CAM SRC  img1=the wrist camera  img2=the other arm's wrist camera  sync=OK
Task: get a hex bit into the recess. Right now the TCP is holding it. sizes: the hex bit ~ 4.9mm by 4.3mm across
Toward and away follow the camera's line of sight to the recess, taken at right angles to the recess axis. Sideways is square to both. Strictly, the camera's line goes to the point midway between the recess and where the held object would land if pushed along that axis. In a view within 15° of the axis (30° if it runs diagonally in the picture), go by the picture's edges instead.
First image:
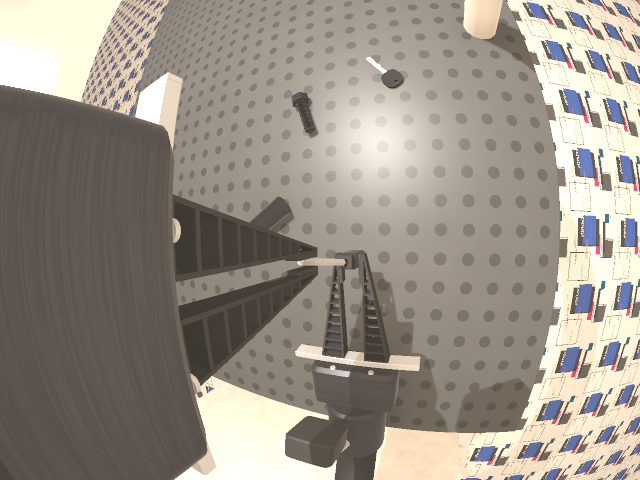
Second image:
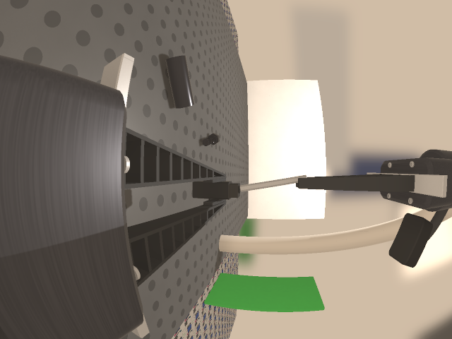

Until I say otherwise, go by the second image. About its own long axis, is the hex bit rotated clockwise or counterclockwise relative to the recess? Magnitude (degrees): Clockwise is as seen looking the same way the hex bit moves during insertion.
Unclear from this view: somewhere between 36 degrees clockwise and 0 degrees. I'd look again from closer, or from another side.

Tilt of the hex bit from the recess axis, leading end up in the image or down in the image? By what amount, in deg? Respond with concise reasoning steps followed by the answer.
Leading end at (240, 188)
30 mm back along its center line: (279, 182)
If it were straight, that would be at (280, 189)
The difference has a component of 6.7 px up in the image
At about 1.35 px/mm, that's 6.7 / 1.35 = 5.0 mm
Its tail end leans asin(5.0 / 30) = 10° that way, so its leading end points down in the image
=> 10 degrees down

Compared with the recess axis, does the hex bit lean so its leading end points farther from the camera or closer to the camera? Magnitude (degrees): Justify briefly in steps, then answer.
If it were straight, the hex bit would be seen about 81° from end-on
It's seen about 87° from end-on
Its tail end leans 87 - 81 = 6° farther from the camera, so its leading end points closer to the camera
=> 6 degrees closer
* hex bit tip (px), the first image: (342, 262)
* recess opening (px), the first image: (344, 262)
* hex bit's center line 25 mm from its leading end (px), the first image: (325, 261)
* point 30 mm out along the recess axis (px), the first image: (330, 268)
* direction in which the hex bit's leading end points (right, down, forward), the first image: [0.52, 0.08, 0.85]
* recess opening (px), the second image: (239, 190)
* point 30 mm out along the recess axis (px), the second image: (279, 190)
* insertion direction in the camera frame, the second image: [-0.97, 0.00, 0.23]
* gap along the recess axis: 0.5 mm
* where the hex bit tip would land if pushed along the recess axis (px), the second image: (239, 188)
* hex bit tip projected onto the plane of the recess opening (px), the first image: (343, 262)
